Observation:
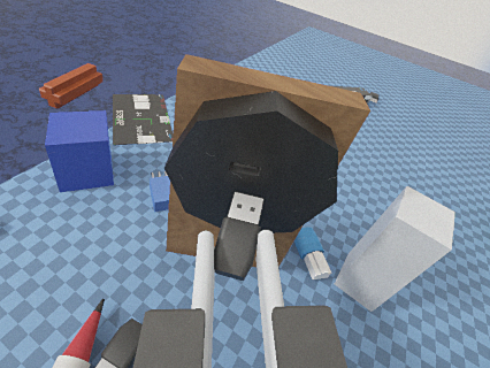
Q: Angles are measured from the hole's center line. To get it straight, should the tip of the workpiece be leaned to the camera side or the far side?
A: Lean it 16° to the far side.
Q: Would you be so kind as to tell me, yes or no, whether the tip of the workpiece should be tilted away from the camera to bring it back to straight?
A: Yes
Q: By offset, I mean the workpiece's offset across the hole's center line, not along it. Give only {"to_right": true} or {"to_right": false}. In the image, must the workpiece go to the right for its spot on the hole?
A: {"to_right": false}
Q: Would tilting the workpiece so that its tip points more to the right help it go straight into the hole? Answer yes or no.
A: no
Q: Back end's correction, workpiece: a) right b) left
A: a
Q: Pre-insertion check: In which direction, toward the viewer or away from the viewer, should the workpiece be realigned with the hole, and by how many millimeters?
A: Toward the viewer, 11.4 mm
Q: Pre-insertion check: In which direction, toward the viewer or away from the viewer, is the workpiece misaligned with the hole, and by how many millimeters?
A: Away from the viewer, 11.4 mm
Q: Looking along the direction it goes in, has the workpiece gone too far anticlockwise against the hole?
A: Yes
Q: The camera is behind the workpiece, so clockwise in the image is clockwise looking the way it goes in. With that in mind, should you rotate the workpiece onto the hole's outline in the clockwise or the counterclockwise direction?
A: Rotate it in the clockwise direction.
